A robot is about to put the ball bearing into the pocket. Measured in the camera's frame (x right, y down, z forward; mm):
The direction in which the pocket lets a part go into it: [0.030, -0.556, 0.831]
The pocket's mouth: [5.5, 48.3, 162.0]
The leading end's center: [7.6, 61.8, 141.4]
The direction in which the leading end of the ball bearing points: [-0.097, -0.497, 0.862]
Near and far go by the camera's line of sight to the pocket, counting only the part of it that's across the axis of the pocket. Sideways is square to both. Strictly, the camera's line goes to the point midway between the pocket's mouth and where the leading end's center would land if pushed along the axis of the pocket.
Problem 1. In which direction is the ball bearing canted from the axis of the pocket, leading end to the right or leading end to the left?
left

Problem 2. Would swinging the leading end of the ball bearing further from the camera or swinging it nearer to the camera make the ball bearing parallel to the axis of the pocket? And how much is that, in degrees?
nearer, 4 degrees

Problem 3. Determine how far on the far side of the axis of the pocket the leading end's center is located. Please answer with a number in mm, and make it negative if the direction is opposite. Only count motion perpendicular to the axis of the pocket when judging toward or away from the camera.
-0.2

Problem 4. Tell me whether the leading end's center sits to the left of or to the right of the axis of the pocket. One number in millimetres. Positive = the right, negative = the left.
2.8
